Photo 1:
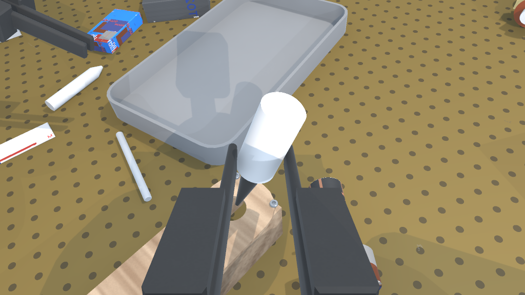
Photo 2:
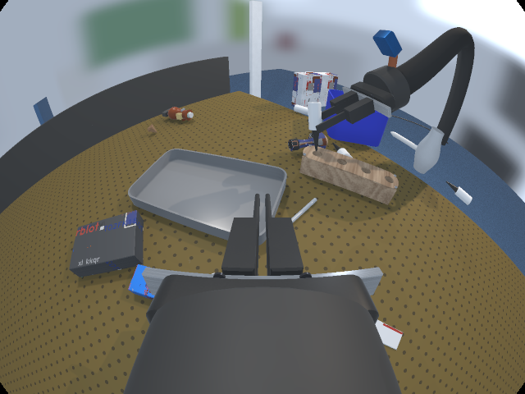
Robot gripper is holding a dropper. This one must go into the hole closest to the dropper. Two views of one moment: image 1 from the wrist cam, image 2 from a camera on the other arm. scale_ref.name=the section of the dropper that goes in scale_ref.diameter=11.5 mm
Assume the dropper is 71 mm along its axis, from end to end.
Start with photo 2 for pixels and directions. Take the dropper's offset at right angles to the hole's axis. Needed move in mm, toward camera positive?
1.9 mm

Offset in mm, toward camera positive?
-1.9 mm

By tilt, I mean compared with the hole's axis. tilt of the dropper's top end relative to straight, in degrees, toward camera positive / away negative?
-18°

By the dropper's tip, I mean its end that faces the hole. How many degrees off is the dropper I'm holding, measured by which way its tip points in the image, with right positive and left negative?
13°

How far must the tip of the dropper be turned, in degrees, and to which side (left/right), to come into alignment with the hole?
13 degrees, left

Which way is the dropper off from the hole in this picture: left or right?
left
